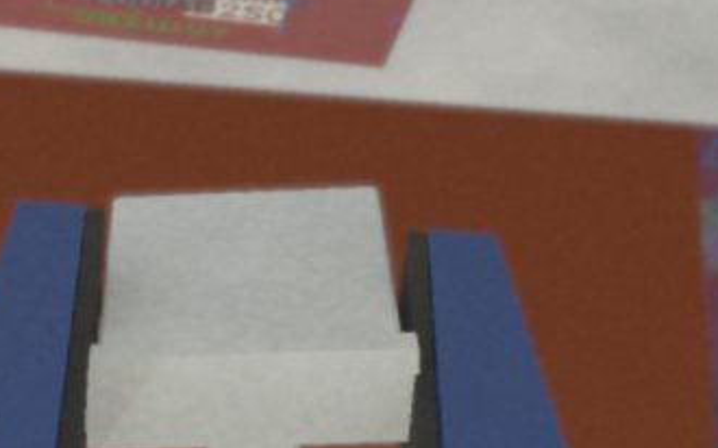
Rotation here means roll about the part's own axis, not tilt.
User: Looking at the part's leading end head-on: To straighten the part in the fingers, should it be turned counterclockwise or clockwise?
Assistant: counterclockwise
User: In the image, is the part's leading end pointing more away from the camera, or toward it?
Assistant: away
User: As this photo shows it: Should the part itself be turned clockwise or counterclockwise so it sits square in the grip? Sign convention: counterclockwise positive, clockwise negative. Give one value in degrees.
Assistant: -7
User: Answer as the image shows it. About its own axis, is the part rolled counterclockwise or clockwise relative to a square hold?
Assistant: counterclockwise
